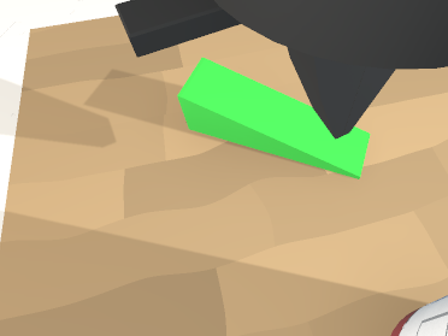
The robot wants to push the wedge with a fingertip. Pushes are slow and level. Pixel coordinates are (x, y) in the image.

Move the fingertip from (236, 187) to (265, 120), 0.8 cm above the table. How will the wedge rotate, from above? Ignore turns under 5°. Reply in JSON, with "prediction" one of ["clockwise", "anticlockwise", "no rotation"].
{"prediction": "anticlockwise"}
